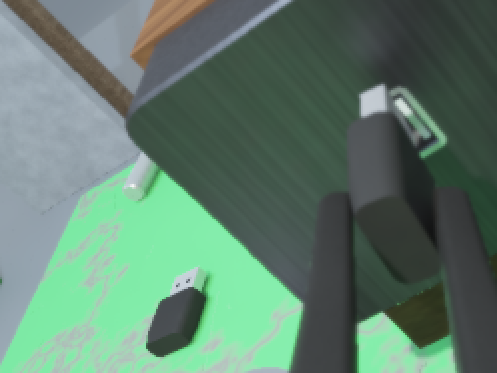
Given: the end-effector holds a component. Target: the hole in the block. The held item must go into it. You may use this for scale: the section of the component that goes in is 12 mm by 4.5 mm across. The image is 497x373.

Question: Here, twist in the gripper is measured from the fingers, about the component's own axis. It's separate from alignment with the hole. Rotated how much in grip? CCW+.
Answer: +24.1°
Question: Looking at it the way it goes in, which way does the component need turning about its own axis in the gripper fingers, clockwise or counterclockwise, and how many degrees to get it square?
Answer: 24.1° clockwise
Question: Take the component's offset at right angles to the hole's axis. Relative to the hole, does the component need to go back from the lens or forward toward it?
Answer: Back from the lens, 6 mm.
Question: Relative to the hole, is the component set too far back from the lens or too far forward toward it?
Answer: Too far forward toward the lens, 6 mm.
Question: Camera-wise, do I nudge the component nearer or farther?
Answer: farther
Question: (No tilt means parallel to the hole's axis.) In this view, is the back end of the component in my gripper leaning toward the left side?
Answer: No
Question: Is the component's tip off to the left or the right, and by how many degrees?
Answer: The left, 1.6°
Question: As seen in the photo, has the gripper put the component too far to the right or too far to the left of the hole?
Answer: It has put it too far to the left.
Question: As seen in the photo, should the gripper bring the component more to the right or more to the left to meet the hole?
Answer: It should bring it more to the right.
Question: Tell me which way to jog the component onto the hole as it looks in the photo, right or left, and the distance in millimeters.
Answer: Right, 4 millimeters
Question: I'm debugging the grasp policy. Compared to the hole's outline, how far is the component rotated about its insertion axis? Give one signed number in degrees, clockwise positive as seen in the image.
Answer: 9.3°
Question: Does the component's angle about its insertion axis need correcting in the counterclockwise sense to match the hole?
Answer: Yes.
